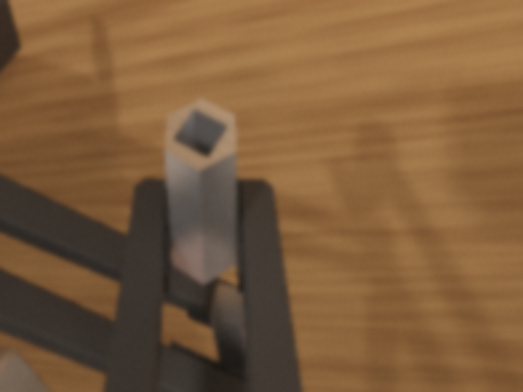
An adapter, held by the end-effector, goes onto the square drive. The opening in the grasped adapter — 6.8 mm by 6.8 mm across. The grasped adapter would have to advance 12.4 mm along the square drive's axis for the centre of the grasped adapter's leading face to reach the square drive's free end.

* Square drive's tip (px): (229, 304)
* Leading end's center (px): (204, 247)
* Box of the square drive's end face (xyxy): [209, 283, 250, 327]
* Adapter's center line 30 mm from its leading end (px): (201, 142)
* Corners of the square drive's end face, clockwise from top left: (218, 283), (250, 290), (242, 327), (209, 318)
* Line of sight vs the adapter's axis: 29°
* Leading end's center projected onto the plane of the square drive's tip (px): (211, 285)

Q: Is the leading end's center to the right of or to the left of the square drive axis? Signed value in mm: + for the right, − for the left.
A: -3

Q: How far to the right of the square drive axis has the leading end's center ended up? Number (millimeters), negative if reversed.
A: -3

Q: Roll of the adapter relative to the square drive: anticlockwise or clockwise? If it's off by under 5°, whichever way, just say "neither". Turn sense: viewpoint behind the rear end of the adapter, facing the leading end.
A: Clockwise

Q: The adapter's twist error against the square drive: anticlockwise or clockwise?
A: The twist error is clockwise.

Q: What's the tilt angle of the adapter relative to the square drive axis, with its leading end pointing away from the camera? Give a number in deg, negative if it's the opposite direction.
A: 2

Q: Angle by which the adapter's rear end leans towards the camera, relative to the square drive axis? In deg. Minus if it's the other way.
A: 2

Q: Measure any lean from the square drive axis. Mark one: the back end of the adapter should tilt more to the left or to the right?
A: left

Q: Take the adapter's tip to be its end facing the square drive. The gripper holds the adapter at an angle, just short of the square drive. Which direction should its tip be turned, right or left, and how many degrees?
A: Right, 5 degrees

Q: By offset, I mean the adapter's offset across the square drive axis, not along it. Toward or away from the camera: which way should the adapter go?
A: Toward the camera

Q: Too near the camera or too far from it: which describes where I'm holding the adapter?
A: Too far from it.
